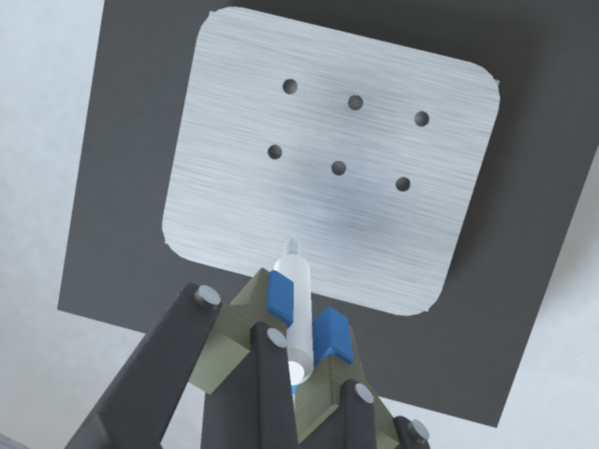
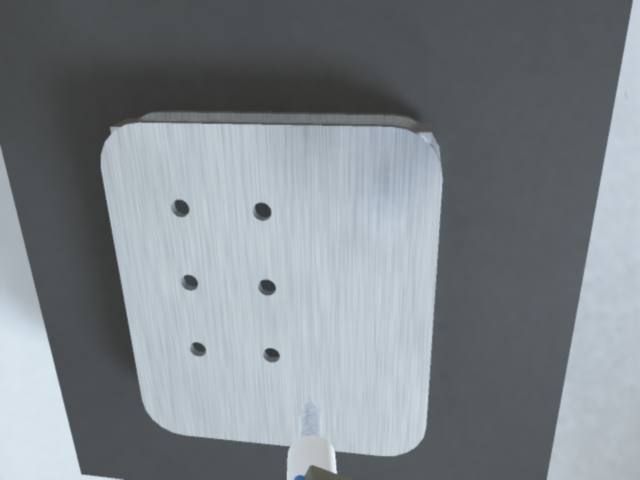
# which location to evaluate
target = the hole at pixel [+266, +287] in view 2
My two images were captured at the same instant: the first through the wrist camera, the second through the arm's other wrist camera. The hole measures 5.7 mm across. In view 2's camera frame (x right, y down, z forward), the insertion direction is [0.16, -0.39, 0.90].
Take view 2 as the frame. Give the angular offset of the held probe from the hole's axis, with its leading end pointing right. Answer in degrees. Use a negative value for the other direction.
-8
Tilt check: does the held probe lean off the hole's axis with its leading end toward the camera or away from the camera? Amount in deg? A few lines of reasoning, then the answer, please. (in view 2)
Leading end at x=309, y=398
20 mm back along its center line: x=311, y=449
If it were straight, that would be at x=293, y=459
The difference has a component of 13.6 px toward the camera
At about 3.46 px/mm, that's 13.6 / 3.46 = 3.9 mm
Its back end leans asin(3.9 / 20) = 11° that way, so its leading end points away from the camera
Answer: away, 11°
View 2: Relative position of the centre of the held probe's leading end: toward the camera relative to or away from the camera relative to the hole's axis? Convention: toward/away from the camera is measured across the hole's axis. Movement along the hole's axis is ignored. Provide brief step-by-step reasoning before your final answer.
Leading end at x=309, y=398, hole at x=266, y=287
Gap along the axis ≈ 38.3 mm
Pushed straight in, it lands at x=331, y=317
Its miss has a component of 4.5 px away from the camera
Scale that way ≈ 2.76 px/mm
Offset = 4.5 / 2.76 = 1.6 mm
Answer: away
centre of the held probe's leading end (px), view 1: x=292, y=235
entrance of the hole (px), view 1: x=338, y=168
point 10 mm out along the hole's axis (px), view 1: x=338, y=171
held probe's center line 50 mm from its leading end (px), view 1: x=290, y=328
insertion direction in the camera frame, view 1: [0.09, -0.19, 0.98]
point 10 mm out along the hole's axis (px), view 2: x=258, y=304
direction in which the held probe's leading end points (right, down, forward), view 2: [-0.03, -0.26, 0.96]
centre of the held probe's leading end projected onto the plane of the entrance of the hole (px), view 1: x=303, y=212
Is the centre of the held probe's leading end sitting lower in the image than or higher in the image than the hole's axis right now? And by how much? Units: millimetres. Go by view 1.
lower, 17.4 mm
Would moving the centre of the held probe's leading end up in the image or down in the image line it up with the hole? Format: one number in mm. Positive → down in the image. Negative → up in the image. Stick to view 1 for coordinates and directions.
-17.4
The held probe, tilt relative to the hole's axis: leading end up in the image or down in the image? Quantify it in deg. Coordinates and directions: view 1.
up, 13°
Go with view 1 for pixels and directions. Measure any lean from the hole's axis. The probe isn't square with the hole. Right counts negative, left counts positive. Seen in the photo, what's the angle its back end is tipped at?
-5°
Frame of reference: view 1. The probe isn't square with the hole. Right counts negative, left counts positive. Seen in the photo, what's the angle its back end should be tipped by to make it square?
5°
